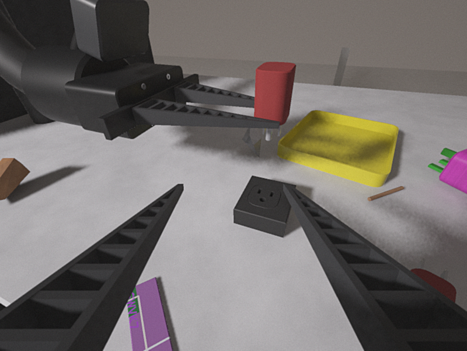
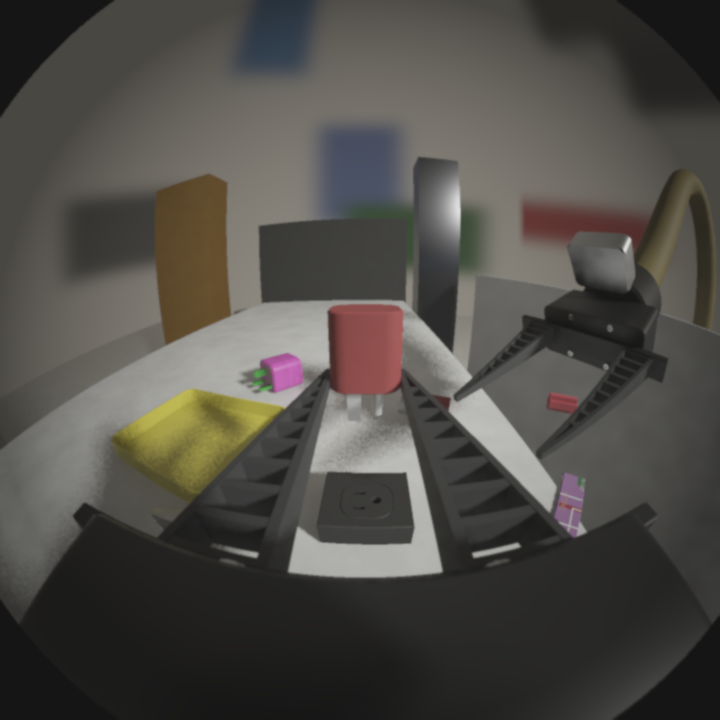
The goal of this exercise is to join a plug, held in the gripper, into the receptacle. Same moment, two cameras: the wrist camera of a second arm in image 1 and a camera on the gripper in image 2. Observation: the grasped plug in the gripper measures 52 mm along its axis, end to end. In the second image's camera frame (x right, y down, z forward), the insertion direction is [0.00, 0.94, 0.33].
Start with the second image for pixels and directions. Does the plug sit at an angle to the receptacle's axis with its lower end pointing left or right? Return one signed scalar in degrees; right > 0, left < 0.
0
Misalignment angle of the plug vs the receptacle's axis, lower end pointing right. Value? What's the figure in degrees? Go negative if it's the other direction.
0
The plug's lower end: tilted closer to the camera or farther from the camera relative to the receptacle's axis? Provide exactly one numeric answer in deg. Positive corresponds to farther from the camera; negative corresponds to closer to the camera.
0
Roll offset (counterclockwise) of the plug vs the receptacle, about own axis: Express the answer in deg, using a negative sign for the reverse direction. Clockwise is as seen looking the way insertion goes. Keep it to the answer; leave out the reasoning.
1
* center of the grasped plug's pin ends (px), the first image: (270, 136)
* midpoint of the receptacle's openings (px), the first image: (264, 195)
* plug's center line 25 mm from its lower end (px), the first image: (272, 106)
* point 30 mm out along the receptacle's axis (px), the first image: (266, 171)
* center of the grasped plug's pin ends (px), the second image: (365, 413)
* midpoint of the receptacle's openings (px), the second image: (366, 499)
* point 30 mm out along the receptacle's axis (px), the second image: (367, 465)
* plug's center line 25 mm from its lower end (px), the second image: (365, 366)
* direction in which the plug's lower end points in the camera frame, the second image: [0.00, 0.94, 0.33]
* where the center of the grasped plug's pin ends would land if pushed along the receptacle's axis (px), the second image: (365, 499)
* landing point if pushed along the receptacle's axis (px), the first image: (264, 195)
